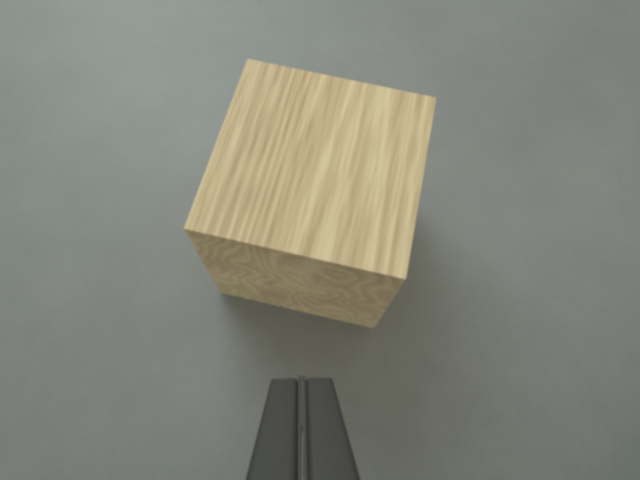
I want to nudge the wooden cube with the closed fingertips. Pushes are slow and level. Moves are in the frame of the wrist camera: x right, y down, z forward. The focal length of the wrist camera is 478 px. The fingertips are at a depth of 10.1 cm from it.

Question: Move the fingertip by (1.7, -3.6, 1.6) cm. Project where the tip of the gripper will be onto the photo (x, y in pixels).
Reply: (375, 230)

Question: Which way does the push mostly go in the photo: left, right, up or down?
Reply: up

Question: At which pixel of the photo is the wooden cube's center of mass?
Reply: (316, 205)

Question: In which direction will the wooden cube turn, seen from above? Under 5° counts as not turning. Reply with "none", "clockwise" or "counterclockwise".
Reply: counterclockwise

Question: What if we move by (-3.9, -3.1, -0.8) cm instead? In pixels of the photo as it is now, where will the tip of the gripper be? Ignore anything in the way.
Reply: (97, 256)

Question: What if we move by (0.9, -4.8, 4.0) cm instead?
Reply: (338, 192)

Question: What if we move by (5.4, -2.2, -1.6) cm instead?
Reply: (601, 308)

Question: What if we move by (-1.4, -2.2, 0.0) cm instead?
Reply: (236, 296)

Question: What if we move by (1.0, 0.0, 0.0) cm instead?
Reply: (351, 402)
